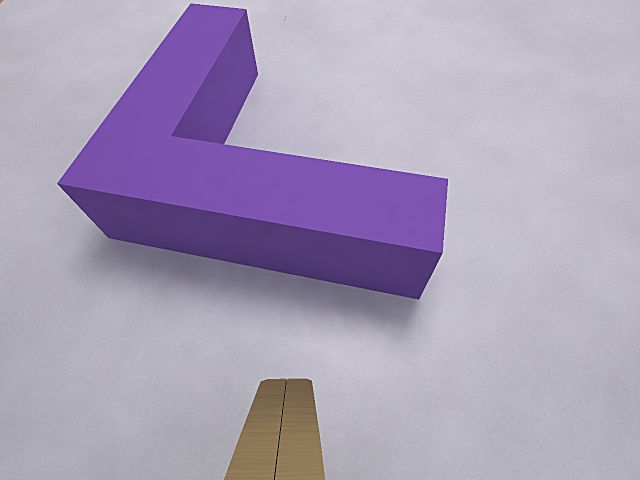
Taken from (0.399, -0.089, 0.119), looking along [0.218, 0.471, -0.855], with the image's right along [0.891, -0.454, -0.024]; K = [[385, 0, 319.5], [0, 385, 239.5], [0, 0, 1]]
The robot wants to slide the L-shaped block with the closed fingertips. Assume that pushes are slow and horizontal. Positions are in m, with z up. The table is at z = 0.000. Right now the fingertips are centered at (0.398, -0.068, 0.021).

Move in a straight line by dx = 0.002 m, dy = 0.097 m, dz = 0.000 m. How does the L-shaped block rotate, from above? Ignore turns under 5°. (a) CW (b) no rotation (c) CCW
a

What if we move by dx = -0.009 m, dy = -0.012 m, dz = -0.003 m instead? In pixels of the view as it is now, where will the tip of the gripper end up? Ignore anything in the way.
(275, 460)

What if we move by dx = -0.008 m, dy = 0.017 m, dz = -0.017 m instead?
(244, 358)

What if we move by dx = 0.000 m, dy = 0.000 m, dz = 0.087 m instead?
(125, 70)
